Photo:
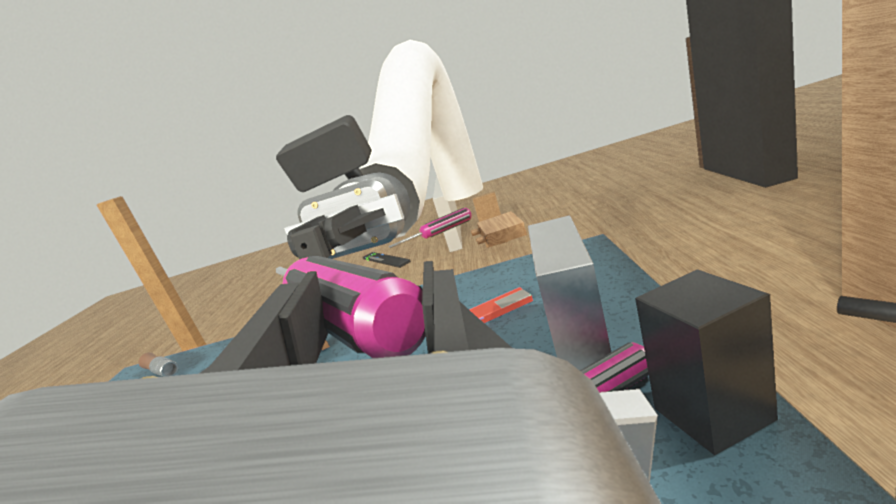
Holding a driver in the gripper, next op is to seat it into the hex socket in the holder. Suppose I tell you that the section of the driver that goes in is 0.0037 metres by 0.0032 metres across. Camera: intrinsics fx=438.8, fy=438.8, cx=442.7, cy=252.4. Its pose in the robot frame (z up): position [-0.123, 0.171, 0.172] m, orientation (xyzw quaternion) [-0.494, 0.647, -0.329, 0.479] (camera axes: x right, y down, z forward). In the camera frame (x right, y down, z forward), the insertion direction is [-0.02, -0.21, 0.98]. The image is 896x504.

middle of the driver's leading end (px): (279, 270)
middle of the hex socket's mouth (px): (303, 245)
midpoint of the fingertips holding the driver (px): (375, 297)
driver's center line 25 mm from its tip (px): (292, 276)
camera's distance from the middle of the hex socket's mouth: 26.2 cm
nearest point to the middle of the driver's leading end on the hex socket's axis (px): (271, 267)
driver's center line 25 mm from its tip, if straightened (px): (257, 285)
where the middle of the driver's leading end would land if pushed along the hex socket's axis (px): (310, 248)
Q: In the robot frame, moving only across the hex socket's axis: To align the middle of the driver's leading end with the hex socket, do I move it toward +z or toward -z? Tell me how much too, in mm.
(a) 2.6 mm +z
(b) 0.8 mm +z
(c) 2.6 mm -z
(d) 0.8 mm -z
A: a
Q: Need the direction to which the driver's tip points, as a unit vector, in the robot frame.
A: [0.85, 0.53, -0.07]
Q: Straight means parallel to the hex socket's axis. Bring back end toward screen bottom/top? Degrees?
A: Toward screen bottom, 6.9°
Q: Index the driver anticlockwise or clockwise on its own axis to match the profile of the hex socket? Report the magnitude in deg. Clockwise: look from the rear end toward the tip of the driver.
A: Hard to tell from this view: somewhere between 12.0° clockwise and 25.0° anticlockwise. I'd look again from closer, or from another side.
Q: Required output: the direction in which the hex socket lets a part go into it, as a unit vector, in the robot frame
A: [0.99, 0.00, -0.13]
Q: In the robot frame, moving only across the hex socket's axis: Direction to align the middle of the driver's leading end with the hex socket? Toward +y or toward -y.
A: +y
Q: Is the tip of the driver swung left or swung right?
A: It's swung left.
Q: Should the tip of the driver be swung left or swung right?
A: It should be swung right.
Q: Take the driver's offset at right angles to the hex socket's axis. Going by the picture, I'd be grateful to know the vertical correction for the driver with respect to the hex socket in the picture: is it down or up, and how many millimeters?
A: Up, 1.6 mm
